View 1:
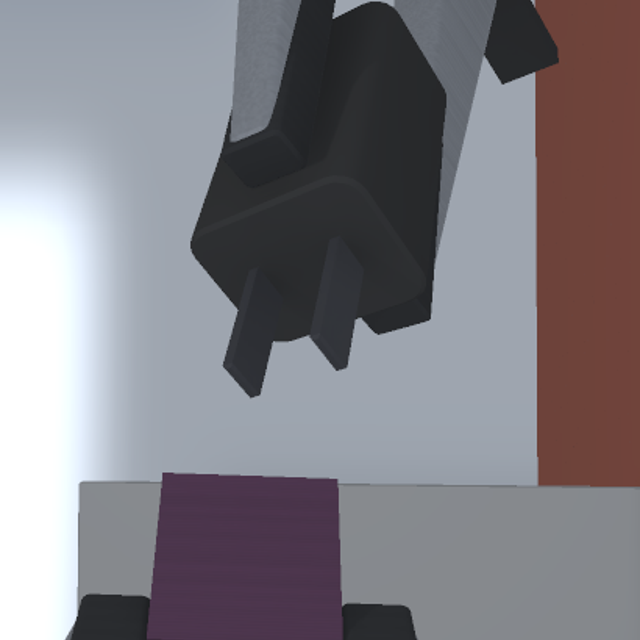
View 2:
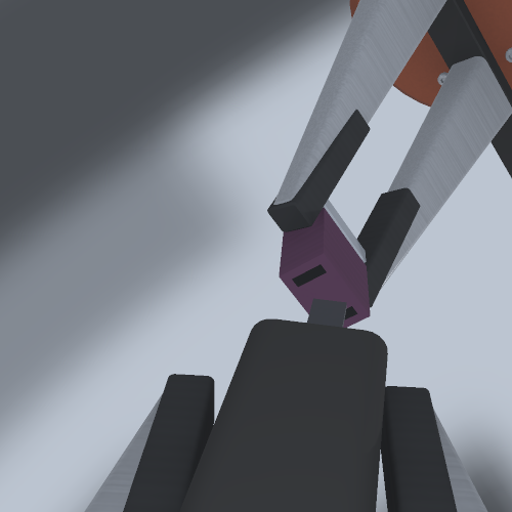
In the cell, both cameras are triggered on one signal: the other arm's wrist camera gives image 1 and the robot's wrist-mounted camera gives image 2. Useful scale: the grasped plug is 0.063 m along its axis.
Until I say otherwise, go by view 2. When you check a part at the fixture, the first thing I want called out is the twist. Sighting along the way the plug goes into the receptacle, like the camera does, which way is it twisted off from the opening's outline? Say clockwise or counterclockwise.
clockwise

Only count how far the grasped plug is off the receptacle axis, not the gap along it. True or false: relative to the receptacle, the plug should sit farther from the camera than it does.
True

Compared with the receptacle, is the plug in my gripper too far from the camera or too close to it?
It's too close to the camera.

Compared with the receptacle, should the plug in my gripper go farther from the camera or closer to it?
It should go farther from the camera.

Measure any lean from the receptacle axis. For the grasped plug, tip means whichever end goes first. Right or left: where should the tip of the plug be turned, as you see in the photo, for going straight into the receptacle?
left

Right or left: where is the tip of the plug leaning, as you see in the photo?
right

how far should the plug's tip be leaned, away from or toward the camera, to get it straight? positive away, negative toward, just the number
-6.5°

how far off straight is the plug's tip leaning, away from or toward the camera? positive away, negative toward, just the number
+6.5°

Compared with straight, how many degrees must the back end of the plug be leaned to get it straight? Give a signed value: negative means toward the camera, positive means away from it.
+6.5°
